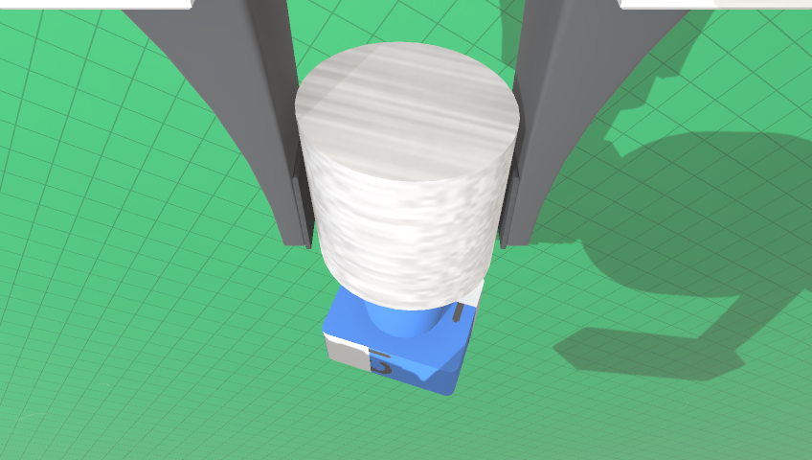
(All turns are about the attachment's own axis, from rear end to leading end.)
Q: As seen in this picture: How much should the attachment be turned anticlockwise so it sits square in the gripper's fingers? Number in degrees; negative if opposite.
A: 18.4
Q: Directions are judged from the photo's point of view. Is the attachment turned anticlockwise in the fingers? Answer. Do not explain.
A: no
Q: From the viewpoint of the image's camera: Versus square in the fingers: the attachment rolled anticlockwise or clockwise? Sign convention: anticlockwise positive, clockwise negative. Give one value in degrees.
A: -18.4
